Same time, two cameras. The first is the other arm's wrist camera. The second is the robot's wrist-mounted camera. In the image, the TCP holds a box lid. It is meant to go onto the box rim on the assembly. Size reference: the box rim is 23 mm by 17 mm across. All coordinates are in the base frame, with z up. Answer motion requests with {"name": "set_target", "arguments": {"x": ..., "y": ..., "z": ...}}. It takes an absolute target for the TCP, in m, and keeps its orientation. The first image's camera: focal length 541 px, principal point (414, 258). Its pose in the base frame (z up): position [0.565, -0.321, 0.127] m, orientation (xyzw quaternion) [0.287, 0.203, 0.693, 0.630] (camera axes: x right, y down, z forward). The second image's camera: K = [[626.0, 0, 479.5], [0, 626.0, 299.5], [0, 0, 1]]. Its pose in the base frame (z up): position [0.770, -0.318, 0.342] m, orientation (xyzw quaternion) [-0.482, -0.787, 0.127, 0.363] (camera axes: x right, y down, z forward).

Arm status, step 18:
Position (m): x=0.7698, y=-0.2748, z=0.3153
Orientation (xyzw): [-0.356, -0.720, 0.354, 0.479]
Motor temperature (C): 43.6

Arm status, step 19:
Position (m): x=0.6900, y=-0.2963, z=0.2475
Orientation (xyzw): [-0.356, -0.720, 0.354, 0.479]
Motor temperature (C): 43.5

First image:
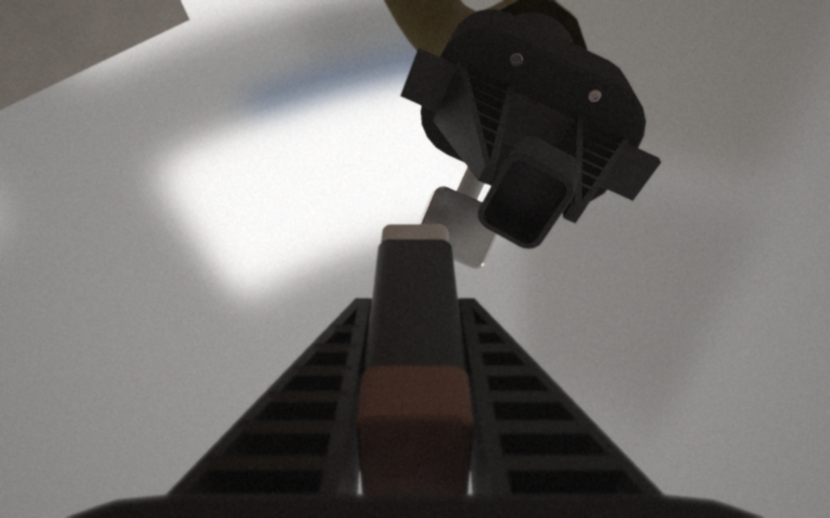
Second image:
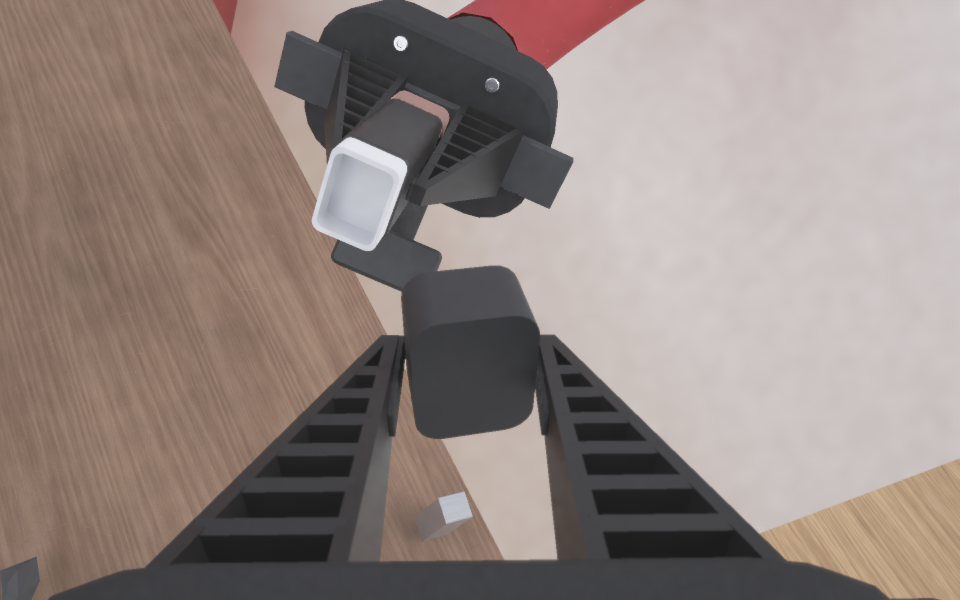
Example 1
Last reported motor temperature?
43.5 C

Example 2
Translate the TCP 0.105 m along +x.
{"name": "set_target", "arguments": {"x": 0.7950, "y": -0.2963, "z": 0.2475}}

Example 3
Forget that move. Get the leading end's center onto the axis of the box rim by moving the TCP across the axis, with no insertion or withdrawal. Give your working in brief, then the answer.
Now at x=0.6900, y=-0.2963, z=0.2475
Move by x=0.0010, y=-0.0336, z=-0.0034
x: 0.6900 + 0.0010 = 0.6910
y: -0.2963 - 0.0336 = -0.3299
z: 0.2475 - 0.0034 = 0.2441
Answer: {"name": "set_target", "arguments": {"x": 0.6910, "y": -0.3299, "z": 0.2441}}

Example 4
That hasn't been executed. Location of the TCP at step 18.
x=0.7698, y=-0.2748, z=0.3153
